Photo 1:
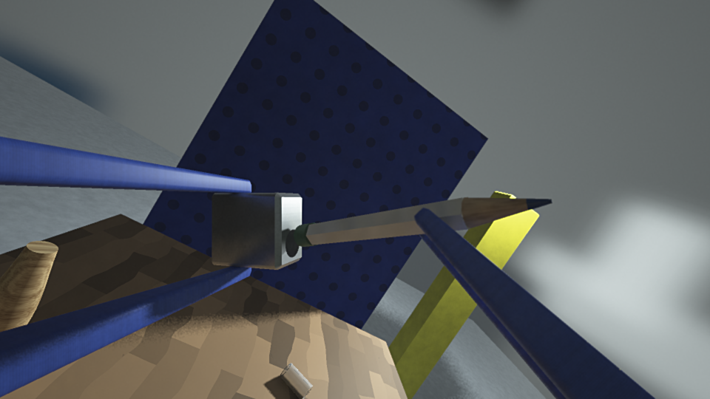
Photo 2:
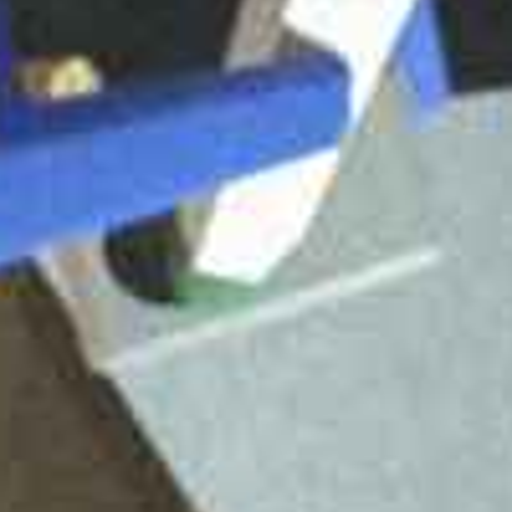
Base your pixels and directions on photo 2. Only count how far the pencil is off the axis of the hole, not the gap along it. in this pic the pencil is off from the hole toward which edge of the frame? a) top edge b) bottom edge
b
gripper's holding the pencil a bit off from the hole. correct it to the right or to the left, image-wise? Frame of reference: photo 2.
to the left
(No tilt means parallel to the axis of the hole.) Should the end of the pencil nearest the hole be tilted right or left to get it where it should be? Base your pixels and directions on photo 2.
right
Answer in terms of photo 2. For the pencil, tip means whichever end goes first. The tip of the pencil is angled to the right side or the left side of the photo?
It is angled to the left side.
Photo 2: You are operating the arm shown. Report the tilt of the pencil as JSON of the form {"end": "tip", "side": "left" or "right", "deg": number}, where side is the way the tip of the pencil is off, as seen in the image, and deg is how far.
{"end": "tip", "side": "left", "deg": 3}
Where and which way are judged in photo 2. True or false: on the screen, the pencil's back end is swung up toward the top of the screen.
True
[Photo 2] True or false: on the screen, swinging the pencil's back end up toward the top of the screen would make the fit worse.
True
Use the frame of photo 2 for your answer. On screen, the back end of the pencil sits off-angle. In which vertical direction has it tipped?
Up
